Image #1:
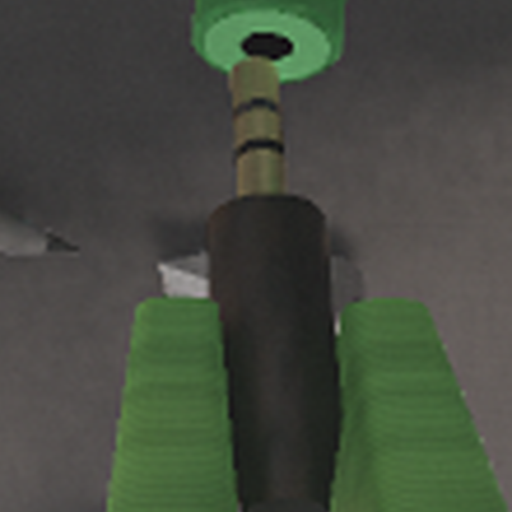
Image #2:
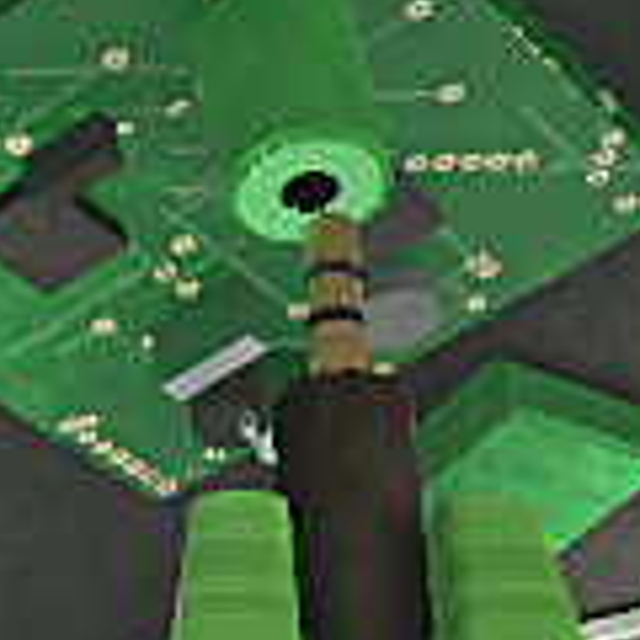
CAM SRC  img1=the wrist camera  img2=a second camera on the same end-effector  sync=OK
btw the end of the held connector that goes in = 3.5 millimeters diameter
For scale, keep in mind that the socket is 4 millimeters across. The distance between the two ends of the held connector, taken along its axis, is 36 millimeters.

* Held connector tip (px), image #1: (253, 66)
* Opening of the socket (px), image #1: (266, 46)
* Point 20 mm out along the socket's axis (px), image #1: (247, 284)
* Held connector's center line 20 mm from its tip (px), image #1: (270, 299)
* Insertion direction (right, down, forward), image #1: [0.13, -0.87, 0.48]
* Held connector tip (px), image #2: (328, 221)
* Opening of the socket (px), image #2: (309, 191)
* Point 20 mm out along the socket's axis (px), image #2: (371, 442)
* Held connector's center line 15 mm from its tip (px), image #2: (343, 422)
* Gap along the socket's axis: 2.2 mm
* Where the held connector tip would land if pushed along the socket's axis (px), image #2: (322, 195)
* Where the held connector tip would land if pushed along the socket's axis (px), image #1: (255, 41)

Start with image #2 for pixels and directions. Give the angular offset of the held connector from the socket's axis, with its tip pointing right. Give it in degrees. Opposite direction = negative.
8

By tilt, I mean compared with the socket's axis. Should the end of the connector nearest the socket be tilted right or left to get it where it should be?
left

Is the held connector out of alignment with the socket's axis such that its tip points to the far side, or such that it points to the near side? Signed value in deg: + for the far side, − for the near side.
-3

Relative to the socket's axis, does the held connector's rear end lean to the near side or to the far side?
Far side

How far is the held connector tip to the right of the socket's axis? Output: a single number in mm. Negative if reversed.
0.7

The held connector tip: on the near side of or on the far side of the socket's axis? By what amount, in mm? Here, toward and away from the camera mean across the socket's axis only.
Far side, 0.7 mm
